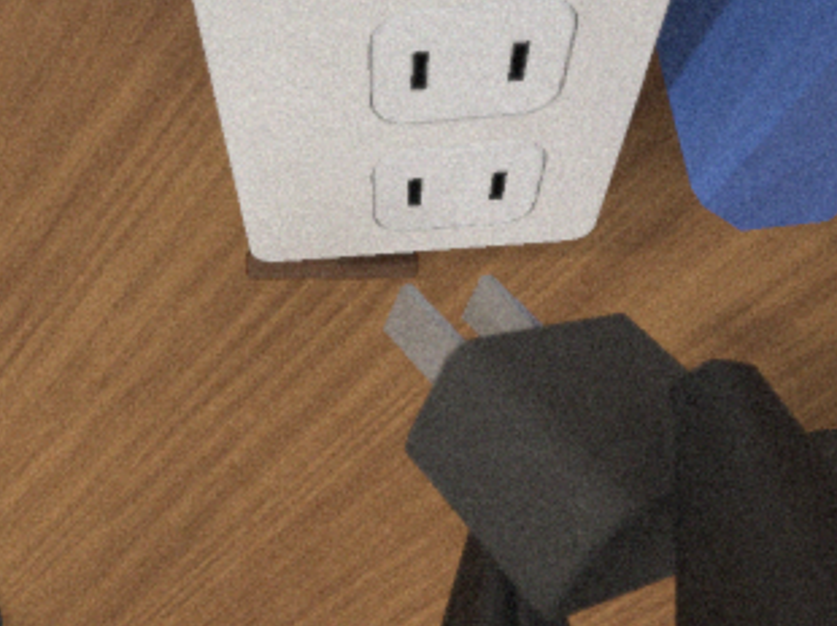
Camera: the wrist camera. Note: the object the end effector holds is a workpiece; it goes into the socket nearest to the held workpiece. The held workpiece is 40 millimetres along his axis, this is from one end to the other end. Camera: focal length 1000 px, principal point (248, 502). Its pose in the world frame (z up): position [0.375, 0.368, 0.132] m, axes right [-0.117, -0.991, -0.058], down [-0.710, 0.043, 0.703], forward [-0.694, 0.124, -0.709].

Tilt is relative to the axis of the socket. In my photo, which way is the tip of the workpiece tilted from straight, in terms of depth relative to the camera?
Away from the camera
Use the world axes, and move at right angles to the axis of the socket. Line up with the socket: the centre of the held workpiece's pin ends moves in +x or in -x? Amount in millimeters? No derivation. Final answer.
+x, 0.2 mm
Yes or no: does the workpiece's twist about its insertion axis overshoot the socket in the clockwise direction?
Yes
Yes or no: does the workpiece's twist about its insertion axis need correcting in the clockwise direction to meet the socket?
No
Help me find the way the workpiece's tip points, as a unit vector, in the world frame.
[0.20, 0.51, -0.84]
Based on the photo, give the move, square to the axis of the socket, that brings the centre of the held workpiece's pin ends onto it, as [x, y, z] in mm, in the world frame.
[0.2, -6.3, 0.1]
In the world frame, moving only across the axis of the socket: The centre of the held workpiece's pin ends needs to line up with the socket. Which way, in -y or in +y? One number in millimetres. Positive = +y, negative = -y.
-6.3
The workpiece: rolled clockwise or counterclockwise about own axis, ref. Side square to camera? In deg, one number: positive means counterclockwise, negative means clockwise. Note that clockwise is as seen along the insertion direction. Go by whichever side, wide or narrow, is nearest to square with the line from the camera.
36
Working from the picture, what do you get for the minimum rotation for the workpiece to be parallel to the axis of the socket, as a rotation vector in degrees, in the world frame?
[-28, -12, -14]
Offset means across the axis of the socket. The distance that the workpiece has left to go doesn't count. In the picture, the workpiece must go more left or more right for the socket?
More right
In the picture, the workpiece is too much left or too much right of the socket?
Too much left
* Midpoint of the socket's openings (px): (468, 66)
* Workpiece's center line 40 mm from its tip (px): (668, 539)
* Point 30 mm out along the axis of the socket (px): (486, 265)
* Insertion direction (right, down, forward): [0.00, -0.95, 0.33]
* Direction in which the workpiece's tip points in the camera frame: [-0.48, -0.71, 0.52]
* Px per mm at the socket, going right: 7.9
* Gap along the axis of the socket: 34.1 mm
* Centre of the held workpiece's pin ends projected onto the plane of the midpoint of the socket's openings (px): (420, 72)
